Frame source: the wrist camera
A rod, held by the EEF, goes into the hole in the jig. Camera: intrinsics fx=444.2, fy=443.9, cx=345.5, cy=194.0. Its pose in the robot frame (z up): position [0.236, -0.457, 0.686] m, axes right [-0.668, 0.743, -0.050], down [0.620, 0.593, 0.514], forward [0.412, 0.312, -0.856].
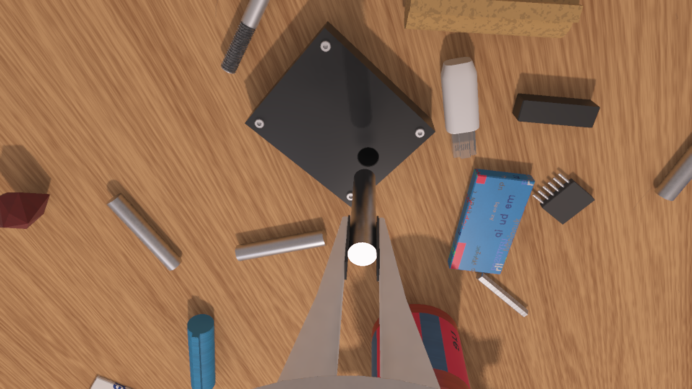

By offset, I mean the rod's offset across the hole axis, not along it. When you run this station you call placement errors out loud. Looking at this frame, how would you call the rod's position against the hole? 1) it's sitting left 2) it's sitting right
1
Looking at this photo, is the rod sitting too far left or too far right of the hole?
It's sitting too far left.
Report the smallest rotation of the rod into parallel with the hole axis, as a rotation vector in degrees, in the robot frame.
[0, 0, 0]
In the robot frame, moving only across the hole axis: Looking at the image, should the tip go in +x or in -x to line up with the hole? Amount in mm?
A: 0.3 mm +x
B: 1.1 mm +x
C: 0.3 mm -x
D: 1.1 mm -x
D
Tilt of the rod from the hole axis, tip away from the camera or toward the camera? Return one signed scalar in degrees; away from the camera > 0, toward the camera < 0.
0
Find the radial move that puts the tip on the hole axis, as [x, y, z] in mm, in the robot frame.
[-1.1, 1.0, 0.0]
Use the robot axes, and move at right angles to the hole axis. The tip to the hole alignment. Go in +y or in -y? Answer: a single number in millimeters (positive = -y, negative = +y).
-1.0
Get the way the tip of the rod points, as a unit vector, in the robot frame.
[0.00, 0.00, -1.00]
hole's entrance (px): (368, 157)
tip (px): (364, 178)
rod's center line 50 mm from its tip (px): (362, 243)
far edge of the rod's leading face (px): (364, 188)
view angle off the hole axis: 26°
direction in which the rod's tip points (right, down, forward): [0.05, -0.51, 0.86]
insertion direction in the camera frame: [0.05, -0.51, 0.86]
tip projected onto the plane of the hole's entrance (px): (365, 157)
